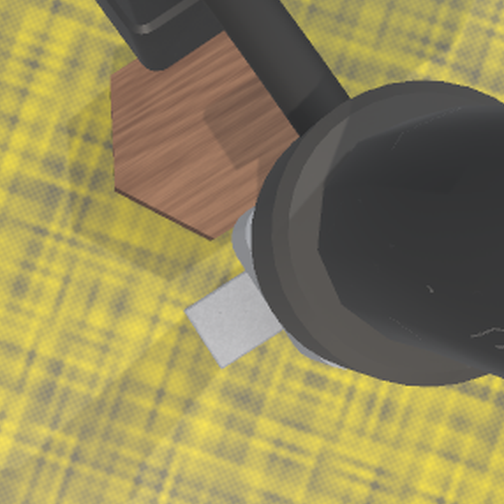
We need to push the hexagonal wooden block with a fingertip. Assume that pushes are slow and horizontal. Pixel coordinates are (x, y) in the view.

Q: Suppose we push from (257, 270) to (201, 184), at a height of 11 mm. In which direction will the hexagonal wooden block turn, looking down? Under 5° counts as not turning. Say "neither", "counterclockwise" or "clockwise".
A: clockwise

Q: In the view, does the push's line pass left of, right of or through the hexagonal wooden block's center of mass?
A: Left of it
